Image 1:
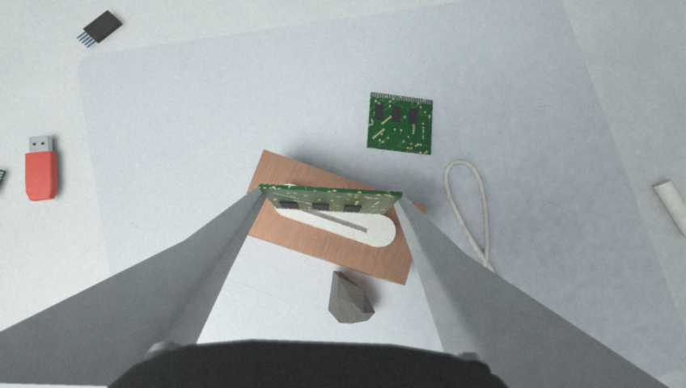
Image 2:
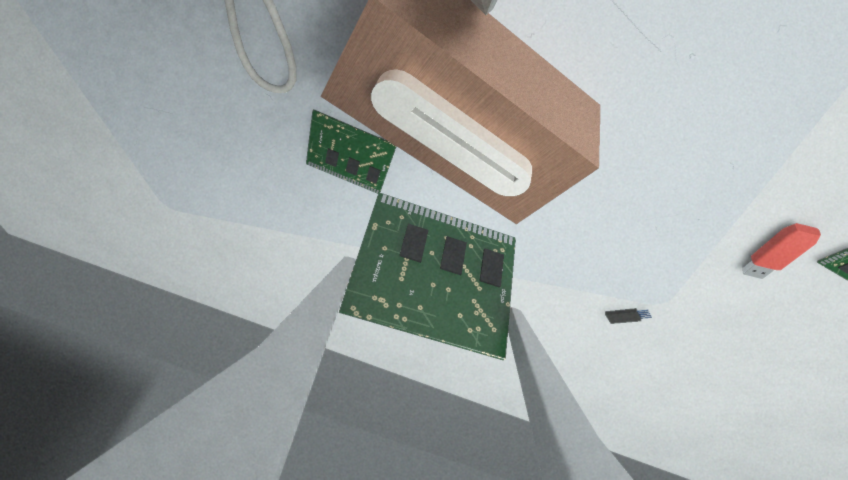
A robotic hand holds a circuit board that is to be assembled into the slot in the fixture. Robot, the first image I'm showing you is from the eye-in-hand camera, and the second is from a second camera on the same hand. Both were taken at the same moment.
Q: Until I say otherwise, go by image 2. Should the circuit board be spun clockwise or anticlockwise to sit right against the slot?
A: clockwise
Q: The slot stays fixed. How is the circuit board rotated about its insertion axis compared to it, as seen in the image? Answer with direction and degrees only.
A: counterclockwise 15 degrees
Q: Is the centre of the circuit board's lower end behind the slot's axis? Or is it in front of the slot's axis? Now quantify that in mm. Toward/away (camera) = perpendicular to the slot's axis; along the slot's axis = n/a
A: in front, 2.1 mm
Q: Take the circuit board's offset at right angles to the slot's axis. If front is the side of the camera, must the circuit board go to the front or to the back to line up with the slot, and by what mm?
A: To the back, 2.1 mm.
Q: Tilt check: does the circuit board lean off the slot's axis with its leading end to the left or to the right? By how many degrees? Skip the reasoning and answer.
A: left, 4°
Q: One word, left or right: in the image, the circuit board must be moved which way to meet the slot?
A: left
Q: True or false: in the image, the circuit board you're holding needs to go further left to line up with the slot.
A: True
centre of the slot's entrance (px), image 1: [325, 216]
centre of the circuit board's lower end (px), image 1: [330, 210]
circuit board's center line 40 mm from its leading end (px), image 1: [331, 193]
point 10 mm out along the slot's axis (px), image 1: [327, 214]
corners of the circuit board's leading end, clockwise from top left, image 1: [278, 205], [381, 211], [381, 214], [277, 208]
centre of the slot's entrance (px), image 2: [466, 146]
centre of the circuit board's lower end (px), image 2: [448, 216]
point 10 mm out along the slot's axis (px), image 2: [461, 162]
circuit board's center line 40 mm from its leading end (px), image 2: [428, 315]
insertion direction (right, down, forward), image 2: [0.24, -0.77, 0.59]
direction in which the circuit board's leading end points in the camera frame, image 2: [0.17, -0.80, 0.57]
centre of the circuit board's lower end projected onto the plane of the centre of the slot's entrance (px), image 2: [469, 143]
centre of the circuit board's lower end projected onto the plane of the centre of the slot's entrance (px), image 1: [324, 219]
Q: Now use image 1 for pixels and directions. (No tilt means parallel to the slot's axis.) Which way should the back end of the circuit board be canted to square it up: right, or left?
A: It should be canted right.
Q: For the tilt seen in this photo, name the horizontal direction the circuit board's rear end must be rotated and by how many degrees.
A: Right, 4°
